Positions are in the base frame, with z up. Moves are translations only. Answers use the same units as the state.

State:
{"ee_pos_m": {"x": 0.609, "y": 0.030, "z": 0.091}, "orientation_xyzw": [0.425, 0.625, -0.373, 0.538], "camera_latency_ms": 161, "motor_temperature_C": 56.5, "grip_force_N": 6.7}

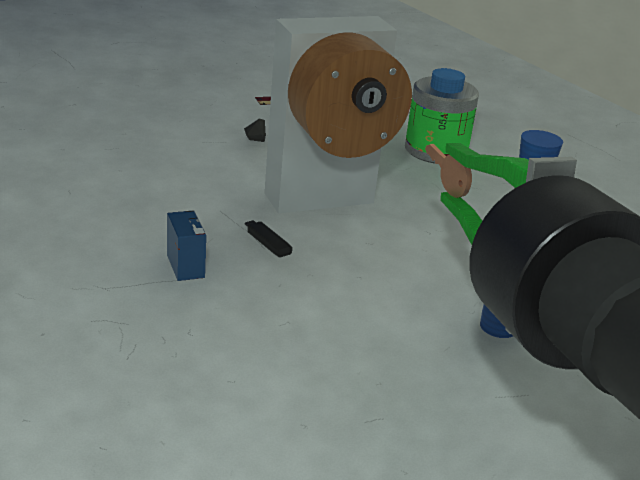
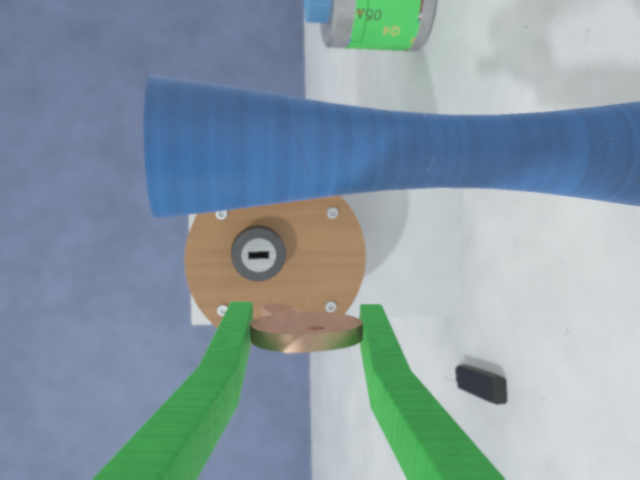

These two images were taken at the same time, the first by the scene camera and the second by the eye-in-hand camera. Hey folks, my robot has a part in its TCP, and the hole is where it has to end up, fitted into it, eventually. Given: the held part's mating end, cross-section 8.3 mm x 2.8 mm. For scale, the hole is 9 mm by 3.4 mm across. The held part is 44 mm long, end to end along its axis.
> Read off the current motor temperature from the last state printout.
56.5 C
